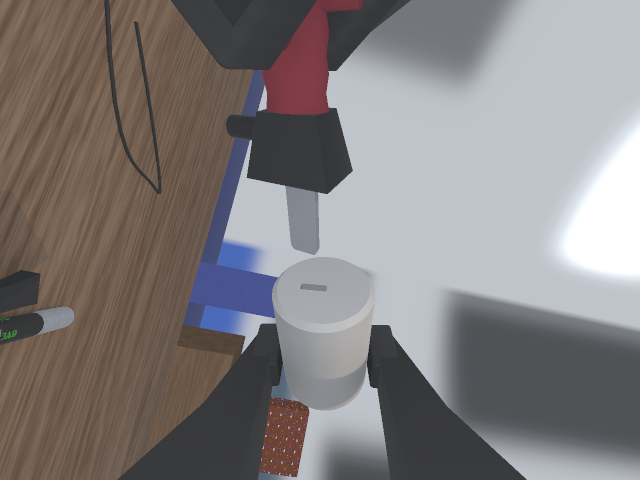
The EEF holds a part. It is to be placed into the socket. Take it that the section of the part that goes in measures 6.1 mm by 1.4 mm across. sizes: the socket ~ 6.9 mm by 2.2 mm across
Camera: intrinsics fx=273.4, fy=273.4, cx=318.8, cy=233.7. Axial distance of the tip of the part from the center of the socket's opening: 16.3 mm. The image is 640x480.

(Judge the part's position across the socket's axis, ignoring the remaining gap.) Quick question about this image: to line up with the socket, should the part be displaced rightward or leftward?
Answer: It should be displaced rightward.
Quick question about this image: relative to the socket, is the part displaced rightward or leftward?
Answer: It's displaced leftward.
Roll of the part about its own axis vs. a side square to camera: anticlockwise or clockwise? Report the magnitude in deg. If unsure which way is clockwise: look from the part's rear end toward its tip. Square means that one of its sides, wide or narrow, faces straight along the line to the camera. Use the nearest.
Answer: Clockwise, 31.3°
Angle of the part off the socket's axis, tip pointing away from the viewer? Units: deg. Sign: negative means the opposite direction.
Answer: +0.4
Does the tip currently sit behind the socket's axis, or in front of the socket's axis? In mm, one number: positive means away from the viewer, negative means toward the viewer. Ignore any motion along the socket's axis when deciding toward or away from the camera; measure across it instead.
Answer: -5.8
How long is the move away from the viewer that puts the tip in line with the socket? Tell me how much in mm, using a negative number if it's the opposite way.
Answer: +5.8
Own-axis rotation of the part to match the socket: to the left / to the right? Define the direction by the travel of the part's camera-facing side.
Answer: Right
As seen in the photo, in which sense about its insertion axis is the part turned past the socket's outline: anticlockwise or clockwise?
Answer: clockwise
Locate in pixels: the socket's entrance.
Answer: [313, 287]
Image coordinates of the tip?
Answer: [305, 250]
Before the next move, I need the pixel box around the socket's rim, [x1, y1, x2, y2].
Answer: [300, 283, 327, 291]
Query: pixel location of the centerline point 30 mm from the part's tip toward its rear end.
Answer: [295, 89]
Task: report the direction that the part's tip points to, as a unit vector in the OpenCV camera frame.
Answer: [0.02, 0.83, 0.56]
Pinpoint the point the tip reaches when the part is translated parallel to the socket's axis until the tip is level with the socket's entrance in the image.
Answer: [308, 304]
